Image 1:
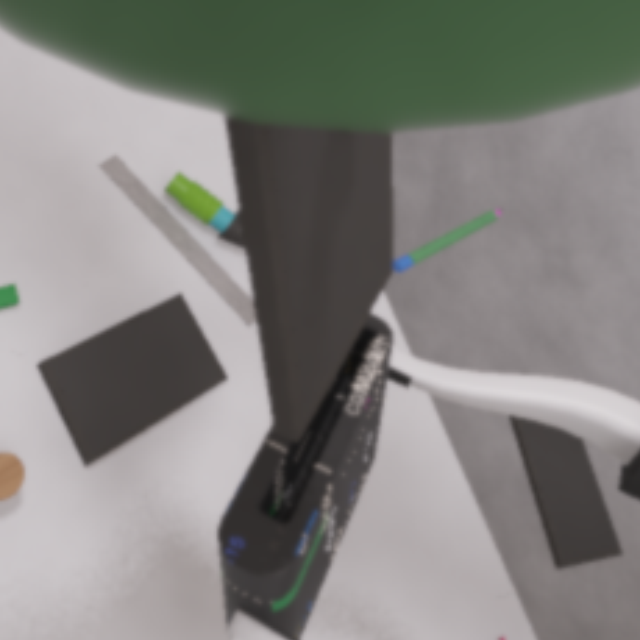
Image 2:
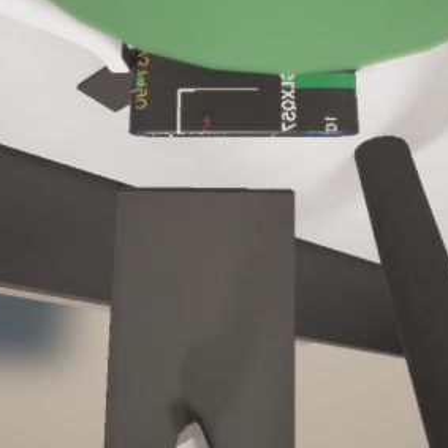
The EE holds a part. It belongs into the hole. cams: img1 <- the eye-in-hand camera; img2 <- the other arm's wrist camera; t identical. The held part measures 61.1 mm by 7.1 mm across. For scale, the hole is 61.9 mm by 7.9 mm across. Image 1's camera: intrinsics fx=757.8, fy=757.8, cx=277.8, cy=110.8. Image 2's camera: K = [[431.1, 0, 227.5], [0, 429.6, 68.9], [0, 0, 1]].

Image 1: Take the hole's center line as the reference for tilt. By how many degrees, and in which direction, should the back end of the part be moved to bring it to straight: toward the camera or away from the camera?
3.2°, toward the camera

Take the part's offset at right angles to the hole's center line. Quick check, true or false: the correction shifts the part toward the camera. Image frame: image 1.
True

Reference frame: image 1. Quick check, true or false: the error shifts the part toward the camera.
False

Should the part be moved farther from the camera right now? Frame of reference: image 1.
No

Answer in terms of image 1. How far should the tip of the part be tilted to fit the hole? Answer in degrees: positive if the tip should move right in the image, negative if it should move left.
-5.8°

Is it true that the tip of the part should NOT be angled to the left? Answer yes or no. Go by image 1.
no

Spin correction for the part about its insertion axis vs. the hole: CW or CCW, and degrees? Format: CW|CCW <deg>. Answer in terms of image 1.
CCW 2.1

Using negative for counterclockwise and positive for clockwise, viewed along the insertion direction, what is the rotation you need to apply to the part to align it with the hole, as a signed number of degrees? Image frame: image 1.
-2.1°

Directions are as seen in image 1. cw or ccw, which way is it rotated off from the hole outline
cw

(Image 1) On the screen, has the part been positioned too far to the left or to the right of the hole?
It has been positioned too far to the right.

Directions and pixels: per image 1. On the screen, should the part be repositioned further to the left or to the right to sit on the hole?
It should be repositioned further to the left.

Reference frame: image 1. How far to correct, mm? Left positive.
2.8 mm

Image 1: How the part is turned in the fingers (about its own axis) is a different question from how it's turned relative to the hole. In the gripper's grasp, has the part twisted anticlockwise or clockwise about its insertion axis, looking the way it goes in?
Clockwise
